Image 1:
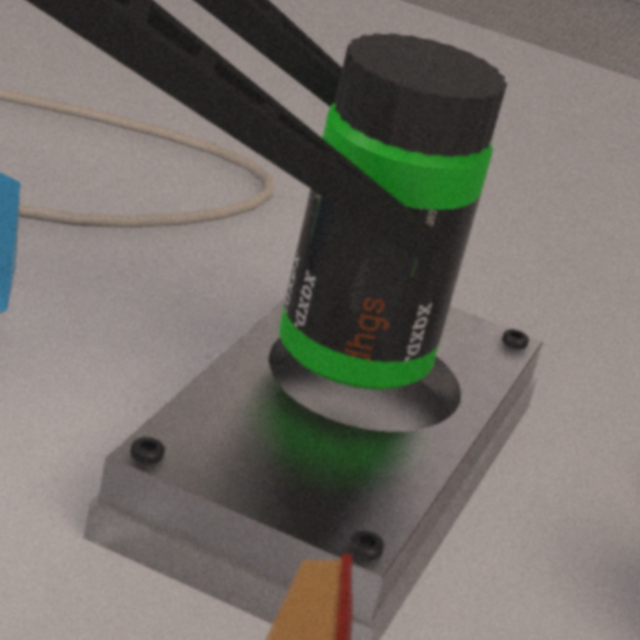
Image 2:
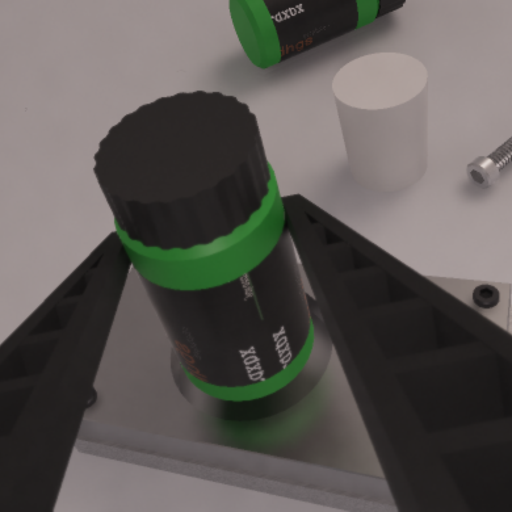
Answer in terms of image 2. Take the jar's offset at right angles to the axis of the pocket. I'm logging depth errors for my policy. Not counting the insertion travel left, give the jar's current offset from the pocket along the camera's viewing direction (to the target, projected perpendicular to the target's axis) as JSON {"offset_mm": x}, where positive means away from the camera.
{"offset_mm": -3}
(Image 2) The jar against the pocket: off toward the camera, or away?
toward the camera
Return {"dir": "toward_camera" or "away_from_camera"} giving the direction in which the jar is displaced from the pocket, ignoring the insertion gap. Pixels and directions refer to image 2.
{"dir": "toward_camera"}
